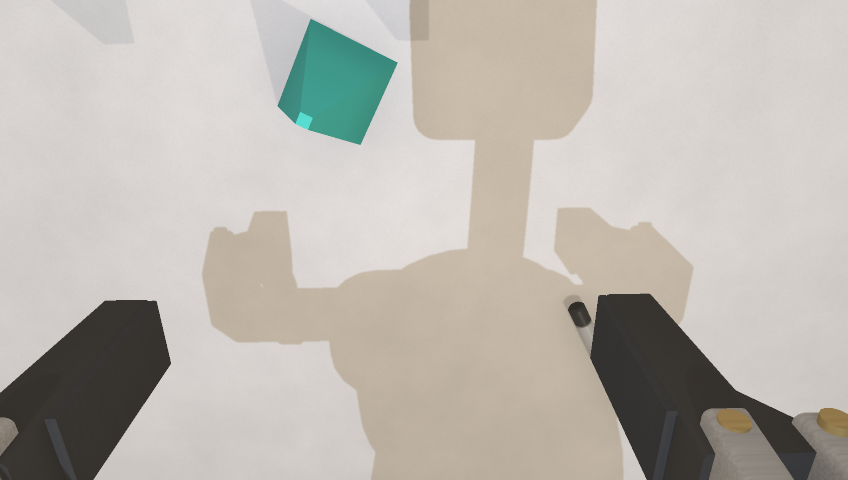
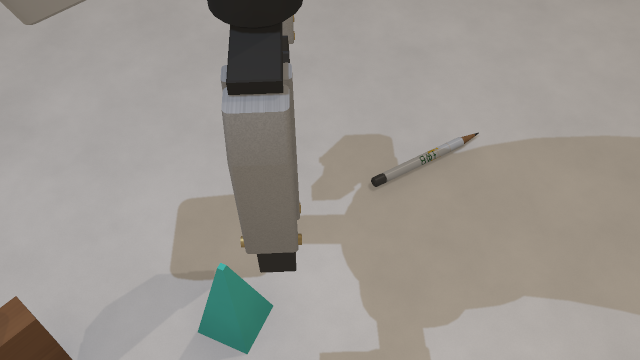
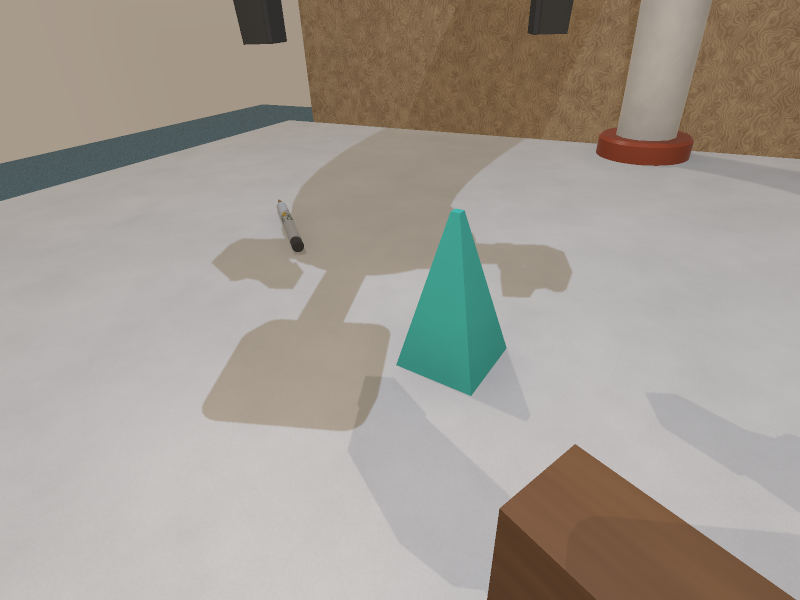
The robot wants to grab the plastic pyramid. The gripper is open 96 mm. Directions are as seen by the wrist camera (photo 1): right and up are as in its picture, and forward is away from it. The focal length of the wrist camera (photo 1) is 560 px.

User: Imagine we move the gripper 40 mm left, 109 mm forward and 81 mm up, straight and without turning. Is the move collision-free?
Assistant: No.

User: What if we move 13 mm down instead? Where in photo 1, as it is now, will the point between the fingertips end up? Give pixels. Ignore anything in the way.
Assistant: (379, 386)

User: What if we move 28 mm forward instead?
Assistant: (387, 313)

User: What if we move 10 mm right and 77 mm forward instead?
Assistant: (425, 295)
